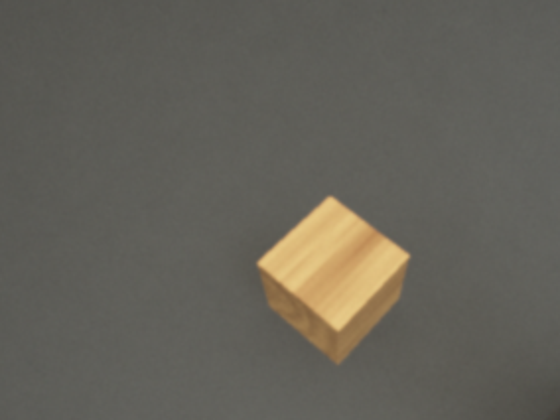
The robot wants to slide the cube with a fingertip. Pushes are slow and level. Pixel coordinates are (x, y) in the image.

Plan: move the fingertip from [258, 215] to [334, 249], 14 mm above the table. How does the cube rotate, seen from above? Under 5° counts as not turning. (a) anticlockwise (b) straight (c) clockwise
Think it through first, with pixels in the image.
In the image, it goes mostly right.
The center of mass is at [334, 282].
The push's line passes above the center of mass.
Pushing right, above the center of mass, turns it clockwise.
Answer: c
